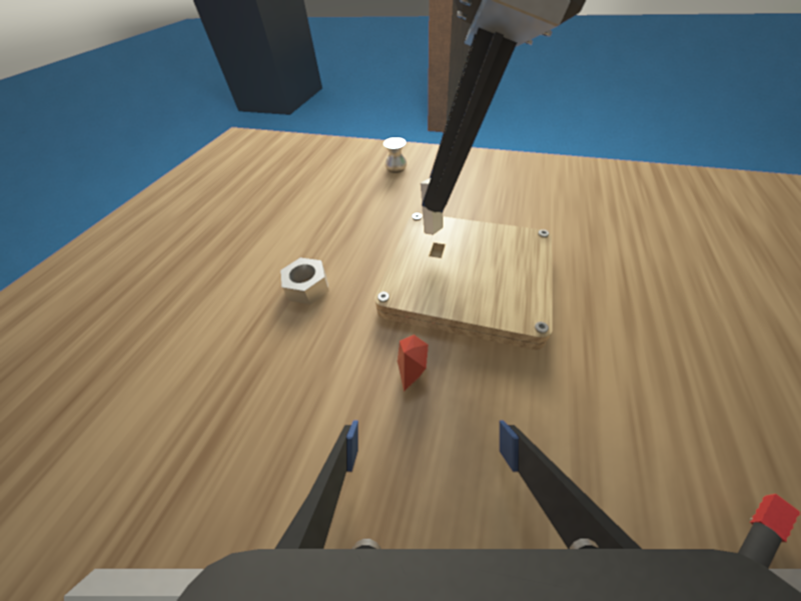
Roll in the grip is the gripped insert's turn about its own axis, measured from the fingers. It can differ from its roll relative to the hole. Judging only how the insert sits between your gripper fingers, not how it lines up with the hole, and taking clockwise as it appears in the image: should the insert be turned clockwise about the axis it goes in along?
No
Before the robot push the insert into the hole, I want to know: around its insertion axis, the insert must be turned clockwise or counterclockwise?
Counterclockwise
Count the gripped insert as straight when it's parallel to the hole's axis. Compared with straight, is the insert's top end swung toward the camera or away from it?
The top end is swung away from the camera.
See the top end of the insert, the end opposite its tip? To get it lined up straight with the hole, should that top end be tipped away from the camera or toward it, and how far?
Toward the camera, 16.5 degrees.
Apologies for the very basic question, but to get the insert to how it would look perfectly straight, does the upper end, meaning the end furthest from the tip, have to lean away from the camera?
No
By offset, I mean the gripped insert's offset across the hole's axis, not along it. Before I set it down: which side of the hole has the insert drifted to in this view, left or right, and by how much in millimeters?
Left, 2.6 millimeters
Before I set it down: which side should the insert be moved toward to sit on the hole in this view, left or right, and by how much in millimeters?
Right, 2.6 millimeters
